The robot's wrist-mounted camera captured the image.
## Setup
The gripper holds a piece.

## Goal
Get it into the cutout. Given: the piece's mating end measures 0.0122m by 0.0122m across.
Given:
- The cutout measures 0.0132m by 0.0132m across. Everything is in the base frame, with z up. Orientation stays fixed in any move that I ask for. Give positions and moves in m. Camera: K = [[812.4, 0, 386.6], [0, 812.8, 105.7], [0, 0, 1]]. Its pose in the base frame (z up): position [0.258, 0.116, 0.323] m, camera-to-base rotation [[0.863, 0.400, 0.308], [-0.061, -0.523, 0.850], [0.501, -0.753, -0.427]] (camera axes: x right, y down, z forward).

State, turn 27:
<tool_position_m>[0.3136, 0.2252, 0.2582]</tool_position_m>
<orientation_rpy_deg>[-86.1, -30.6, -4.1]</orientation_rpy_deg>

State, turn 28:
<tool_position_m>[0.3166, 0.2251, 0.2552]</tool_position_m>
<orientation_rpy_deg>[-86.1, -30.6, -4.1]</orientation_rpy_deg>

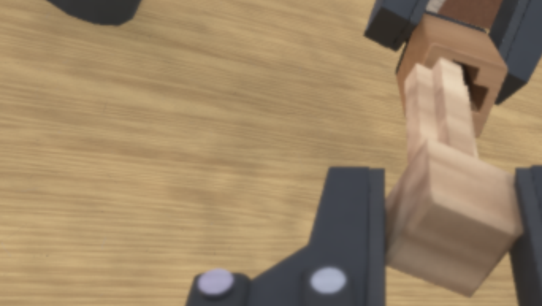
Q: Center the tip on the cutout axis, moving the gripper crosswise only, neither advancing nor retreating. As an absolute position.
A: [0.3223, 0.2245, 0.2545]

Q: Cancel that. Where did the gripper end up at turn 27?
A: [0.3136, 0.2252, 0.2582]

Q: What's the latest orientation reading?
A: [-86.1, -30.6, -4.1]
